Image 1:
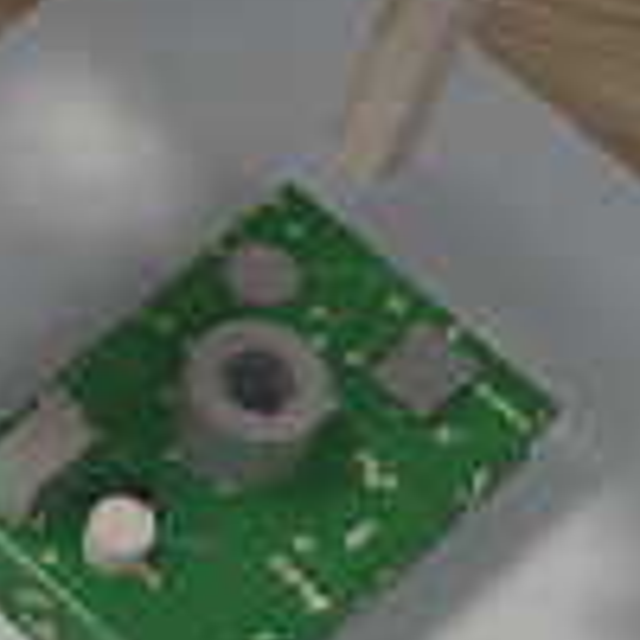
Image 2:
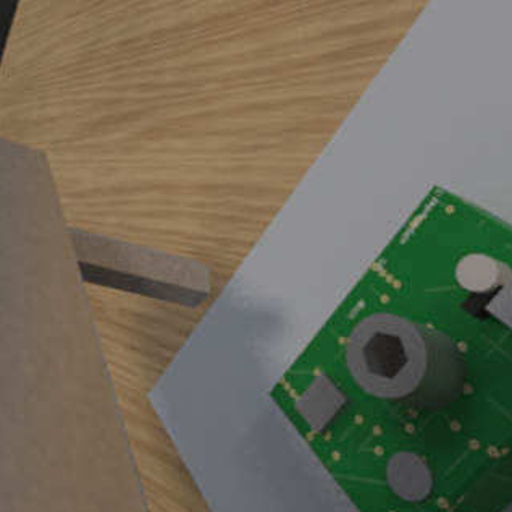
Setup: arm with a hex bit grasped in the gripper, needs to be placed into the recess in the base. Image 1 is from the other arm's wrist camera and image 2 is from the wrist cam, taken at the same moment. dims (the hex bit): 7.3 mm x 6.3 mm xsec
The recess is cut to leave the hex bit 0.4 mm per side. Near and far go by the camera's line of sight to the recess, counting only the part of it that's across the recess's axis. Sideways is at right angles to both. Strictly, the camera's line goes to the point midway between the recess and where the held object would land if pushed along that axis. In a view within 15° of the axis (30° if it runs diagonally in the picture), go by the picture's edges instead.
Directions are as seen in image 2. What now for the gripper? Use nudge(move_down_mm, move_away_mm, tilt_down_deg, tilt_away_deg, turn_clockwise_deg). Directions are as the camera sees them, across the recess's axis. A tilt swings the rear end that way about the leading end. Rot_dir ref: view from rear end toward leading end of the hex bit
nudge(1.5, 0.3, -3, 1, -14)
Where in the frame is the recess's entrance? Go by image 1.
[259, 380]
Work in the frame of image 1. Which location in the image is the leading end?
[365, 153]
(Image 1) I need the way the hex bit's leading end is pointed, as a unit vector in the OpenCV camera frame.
[-0.04, 0.55, 0.84]
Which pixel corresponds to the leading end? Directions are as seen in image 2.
[196, 284]
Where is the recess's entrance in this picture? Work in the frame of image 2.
[384, 354]
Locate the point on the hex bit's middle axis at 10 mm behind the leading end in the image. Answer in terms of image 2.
[142, 270]
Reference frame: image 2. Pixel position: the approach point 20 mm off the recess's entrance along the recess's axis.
[297, 326]
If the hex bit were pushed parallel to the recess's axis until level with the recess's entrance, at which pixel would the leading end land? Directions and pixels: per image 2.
[388, 346]
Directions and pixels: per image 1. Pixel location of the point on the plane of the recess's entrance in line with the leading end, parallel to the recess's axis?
[252, 391]
